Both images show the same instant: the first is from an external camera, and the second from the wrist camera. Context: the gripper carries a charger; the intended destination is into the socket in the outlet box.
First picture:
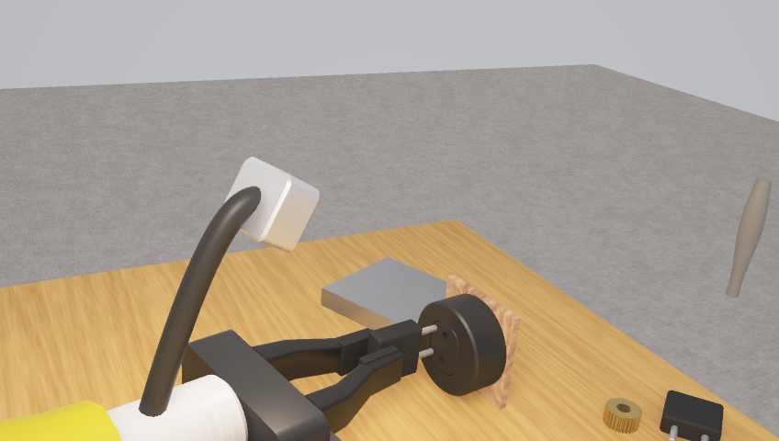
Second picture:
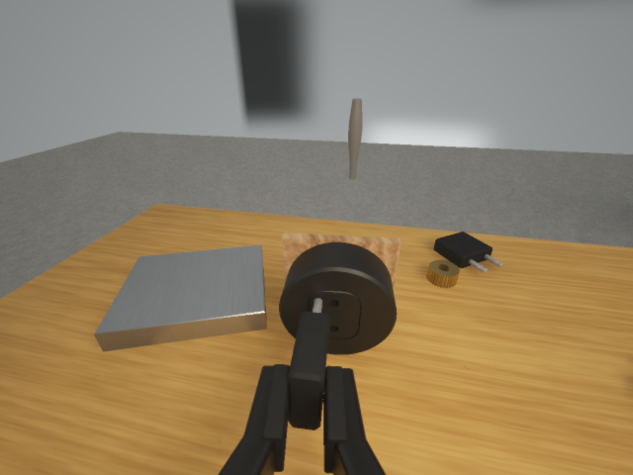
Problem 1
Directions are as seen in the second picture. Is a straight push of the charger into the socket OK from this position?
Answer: Not yet. Turn the charger 2° counterclockwise, as seen from its rear end. Shift the charger 9.1 mm right and 1.7 mm away from the camera. Then push it straight in.
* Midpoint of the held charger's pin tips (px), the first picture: [434, 339]
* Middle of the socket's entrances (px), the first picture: [443, 348]
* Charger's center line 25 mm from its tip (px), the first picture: [404, 348]
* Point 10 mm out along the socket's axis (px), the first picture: [431, 352]
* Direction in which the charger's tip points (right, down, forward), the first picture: [0.82, -0.17, 0.56]
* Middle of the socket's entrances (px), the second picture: [334, 316]
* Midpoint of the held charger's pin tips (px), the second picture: [317, 313]
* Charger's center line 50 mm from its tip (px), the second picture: [305, 403]
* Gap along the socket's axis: 1.3 mm
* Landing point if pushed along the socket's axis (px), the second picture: [317, 312]
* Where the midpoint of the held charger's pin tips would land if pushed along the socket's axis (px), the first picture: [435, 338]
